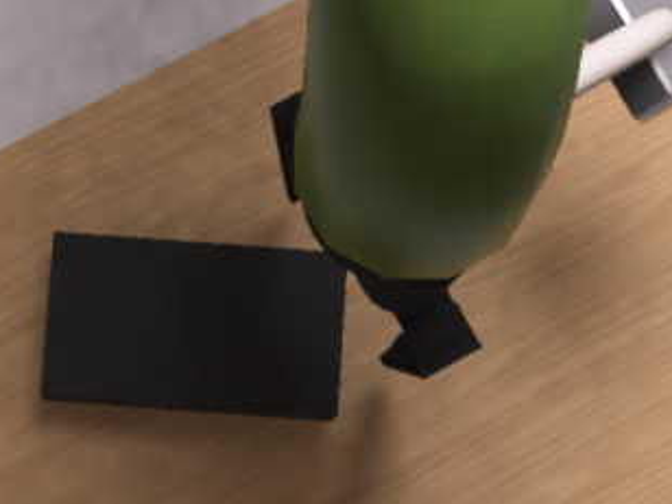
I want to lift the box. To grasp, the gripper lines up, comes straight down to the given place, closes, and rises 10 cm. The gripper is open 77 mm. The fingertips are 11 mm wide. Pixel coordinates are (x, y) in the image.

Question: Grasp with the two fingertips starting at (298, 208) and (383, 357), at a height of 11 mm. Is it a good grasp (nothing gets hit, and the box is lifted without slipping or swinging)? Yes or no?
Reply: No
